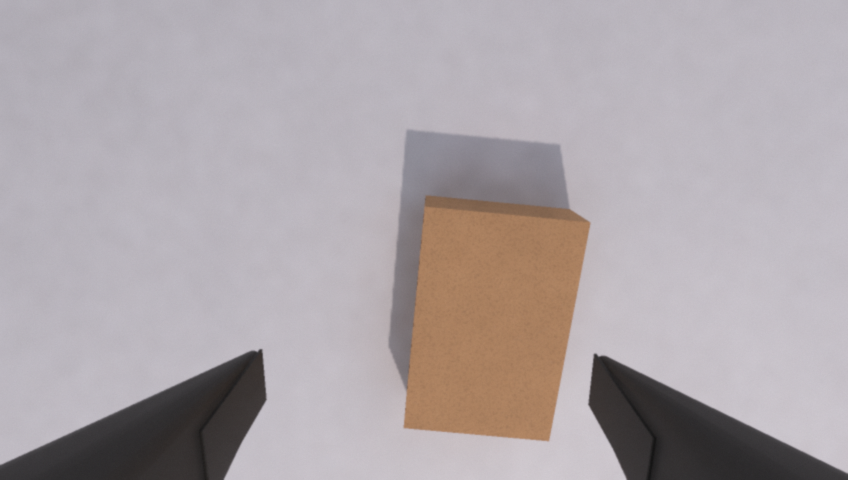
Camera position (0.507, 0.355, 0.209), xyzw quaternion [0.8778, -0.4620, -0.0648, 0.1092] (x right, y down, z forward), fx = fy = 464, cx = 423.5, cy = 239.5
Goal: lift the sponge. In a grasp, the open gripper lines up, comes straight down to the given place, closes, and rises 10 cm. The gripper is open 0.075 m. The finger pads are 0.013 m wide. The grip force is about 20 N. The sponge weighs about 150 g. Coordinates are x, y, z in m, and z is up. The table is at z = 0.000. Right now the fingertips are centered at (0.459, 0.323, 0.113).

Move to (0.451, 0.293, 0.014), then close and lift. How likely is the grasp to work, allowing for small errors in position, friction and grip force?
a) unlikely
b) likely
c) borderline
a

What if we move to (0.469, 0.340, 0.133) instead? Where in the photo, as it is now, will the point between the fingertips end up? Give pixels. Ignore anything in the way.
(379, 342)

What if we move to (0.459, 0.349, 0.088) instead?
(350, 278)

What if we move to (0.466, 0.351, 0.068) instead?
(368, 235)

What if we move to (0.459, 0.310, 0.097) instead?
(468, 369)
